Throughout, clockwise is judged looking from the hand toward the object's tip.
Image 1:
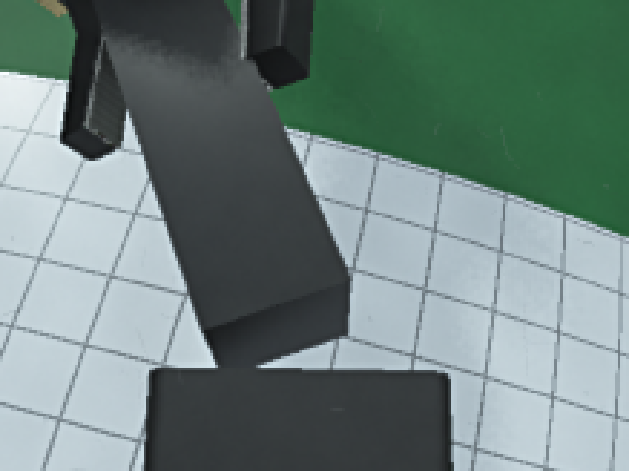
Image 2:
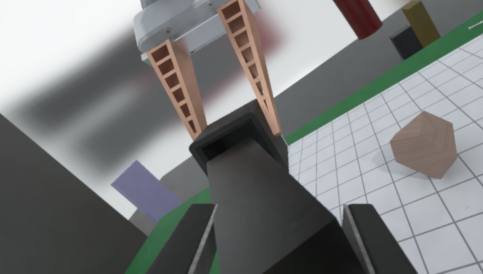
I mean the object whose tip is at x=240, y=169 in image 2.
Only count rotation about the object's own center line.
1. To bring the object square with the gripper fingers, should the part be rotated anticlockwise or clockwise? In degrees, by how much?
Clockwise, 28.6 degrees
